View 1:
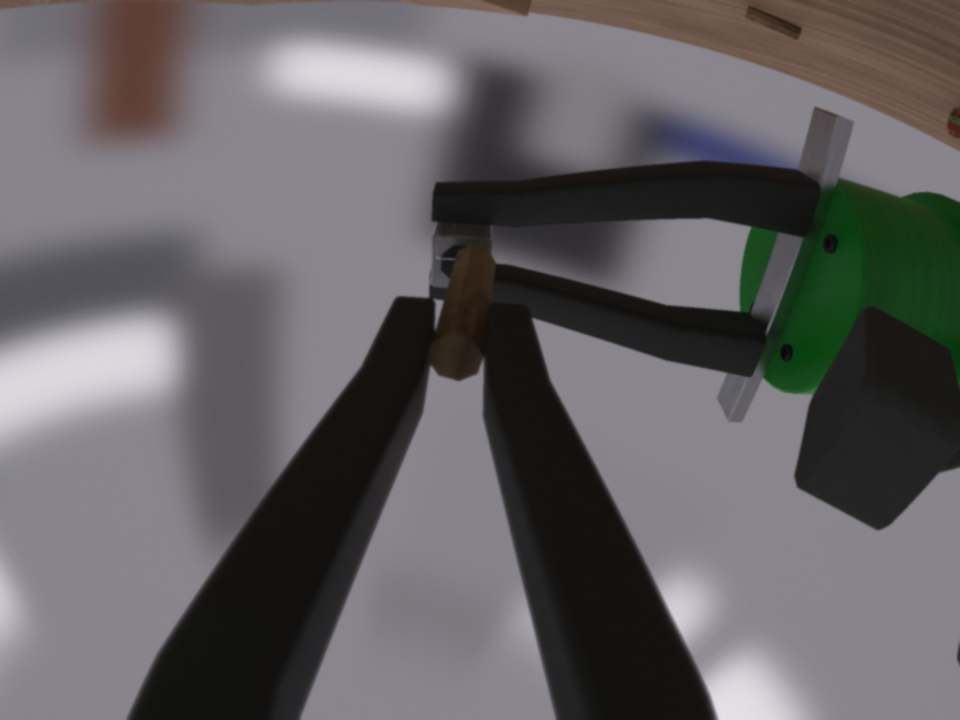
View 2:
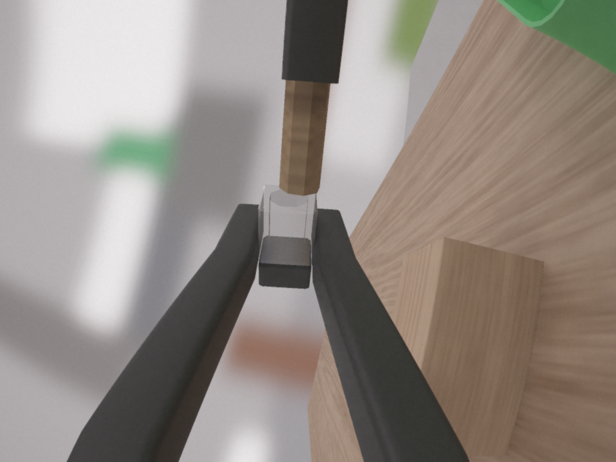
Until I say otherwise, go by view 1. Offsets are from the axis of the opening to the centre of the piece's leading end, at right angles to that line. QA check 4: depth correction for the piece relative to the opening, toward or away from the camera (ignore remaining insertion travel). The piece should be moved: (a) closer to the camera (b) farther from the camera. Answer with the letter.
b
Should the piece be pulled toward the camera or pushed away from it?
pushed
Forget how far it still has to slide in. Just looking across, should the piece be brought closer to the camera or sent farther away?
farther away
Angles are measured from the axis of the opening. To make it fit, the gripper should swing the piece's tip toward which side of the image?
Left
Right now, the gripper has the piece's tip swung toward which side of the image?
Right
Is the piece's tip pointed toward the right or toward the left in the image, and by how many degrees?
Toward the right, 3.6°
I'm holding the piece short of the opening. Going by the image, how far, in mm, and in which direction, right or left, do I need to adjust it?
3.1 mm, left
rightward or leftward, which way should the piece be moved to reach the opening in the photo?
leftward
